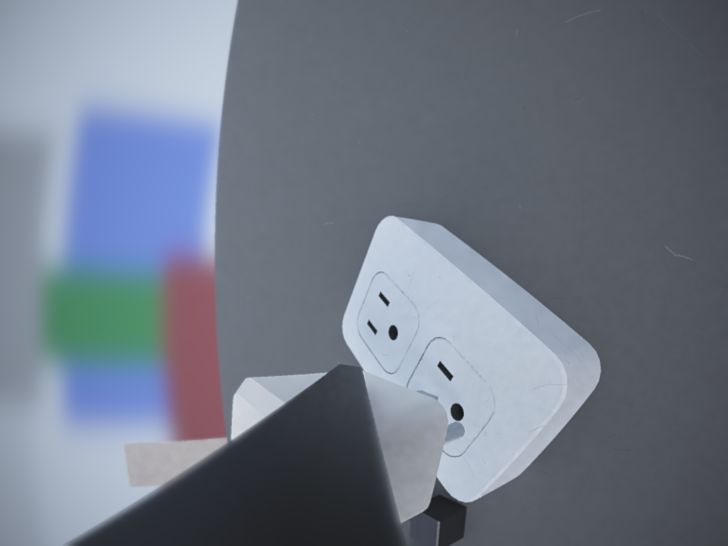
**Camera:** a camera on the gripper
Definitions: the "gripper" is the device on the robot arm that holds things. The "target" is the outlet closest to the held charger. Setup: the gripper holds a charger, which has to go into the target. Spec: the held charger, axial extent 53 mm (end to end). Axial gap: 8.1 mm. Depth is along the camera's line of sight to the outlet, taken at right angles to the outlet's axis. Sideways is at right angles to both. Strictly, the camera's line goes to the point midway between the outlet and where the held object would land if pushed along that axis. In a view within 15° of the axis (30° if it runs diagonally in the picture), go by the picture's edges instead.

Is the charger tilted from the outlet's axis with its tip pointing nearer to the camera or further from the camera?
Further

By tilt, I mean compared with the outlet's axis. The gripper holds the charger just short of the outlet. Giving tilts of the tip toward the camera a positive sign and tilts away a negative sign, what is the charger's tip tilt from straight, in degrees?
-10°

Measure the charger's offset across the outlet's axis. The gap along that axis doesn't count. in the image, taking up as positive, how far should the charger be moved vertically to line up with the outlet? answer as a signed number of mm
+6.5 mm

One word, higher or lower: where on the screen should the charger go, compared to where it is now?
higher

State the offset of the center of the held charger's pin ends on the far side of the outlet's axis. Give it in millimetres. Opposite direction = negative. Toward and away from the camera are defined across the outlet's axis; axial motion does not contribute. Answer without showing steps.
-4.1

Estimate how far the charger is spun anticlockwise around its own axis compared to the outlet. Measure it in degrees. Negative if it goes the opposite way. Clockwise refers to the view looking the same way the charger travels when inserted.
27

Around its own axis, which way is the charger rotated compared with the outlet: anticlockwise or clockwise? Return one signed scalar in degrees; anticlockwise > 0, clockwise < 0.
27

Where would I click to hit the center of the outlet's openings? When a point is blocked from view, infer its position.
[445, 398]

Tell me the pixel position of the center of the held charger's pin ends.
[440, 422]

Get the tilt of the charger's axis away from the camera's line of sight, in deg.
38°

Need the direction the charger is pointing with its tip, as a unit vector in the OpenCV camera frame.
[0.72, 0.11, 0.68]

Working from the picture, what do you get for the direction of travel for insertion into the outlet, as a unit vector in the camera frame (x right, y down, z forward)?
[0.83, 0.05, 0.55]

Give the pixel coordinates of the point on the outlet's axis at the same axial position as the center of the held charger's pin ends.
[425, 402]

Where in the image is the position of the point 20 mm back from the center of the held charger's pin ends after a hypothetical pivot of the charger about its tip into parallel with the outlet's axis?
[380, 438]

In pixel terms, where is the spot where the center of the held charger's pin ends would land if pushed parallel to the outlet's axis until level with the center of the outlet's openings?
[460, 416]
